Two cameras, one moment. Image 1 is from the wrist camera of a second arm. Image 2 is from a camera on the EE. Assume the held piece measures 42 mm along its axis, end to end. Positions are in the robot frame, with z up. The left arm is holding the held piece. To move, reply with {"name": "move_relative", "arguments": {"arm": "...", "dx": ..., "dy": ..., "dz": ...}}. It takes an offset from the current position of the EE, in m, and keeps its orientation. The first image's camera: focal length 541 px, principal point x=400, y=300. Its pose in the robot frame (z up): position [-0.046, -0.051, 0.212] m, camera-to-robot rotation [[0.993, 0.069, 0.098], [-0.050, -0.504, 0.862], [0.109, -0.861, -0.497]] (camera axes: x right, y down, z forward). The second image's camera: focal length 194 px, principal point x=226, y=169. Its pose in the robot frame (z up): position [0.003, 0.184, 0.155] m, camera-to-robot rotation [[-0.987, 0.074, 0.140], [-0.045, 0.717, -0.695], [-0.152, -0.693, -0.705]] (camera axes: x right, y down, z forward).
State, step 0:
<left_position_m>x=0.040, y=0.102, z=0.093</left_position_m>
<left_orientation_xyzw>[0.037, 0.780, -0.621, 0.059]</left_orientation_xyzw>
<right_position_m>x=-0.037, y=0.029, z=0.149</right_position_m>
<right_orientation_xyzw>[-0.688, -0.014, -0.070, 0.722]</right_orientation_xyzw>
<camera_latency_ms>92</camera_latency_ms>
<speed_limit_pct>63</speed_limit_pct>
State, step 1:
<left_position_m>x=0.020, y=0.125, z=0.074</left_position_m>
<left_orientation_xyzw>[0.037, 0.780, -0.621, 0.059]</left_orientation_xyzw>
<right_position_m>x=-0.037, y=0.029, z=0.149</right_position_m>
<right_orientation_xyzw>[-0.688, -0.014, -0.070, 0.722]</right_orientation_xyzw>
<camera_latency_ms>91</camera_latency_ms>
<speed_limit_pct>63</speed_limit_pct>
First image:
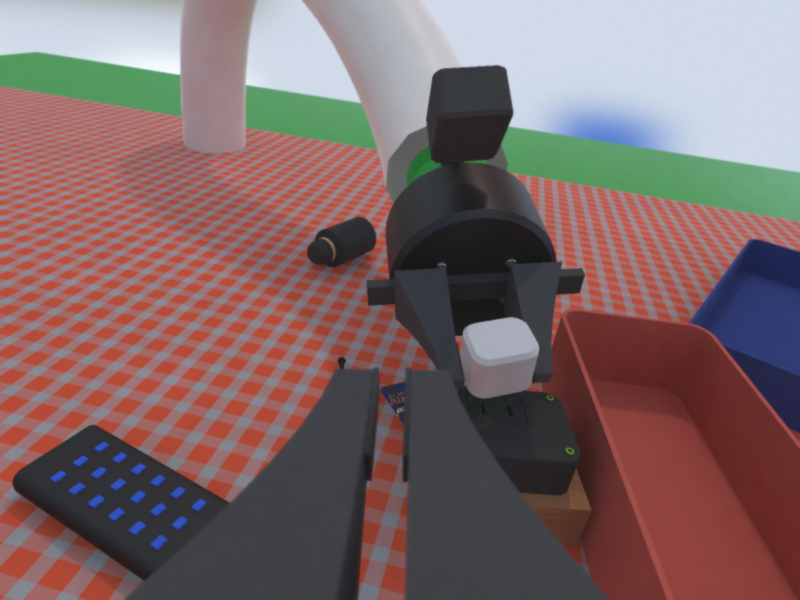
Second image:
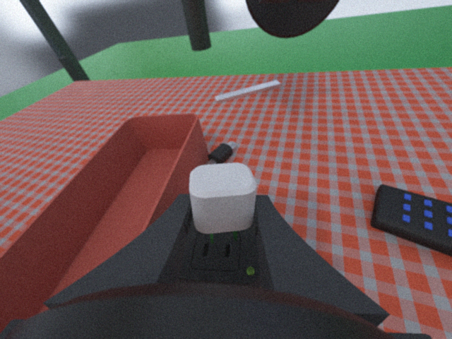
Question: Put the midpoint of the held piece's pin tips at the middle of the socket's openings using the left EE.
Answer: {"name": "move_relative", "arguments": {"arm": "left", "dx": 0.005, "dy": 0.003, "dz": -0.008}}
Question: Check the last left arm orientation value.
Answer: [0.037, 0.780, -0.621, 0.059]
